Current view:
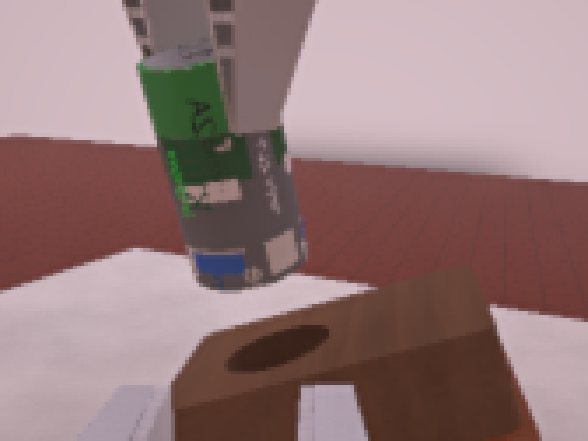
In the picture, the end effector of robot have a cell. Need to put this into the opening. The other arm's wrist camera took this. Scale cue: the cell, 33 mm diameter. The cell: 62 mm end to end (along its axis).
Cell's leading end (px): (251, 262)
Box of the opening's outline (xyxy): [224, 325, 329, 373]
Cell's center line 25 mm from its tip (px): (232, 182)
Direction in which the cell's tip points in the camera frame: [0.17, 0.90, 0.41]
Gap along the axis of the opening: 29.3 mm
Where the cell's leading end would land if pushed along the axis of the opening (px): (282, 356)
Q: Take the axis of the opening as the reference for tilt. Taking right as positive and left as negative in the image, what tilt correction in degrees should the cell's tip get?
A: 4.3°
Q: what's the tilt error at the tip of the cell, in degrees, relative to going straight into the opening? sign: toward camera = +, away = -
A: -15.8°
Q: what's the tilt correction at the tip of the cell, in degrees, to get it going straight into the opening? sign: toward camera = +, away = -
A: +15.8°
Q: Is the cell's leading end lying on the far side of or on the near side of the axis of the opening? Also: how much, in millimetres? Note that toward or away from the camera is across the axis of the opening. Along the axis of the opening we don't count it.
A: Can't tell exactly from this view: somewhere between 19.0 mm to the near side and 4.0 mm to the near side. I'd look again from closer, or from another side.
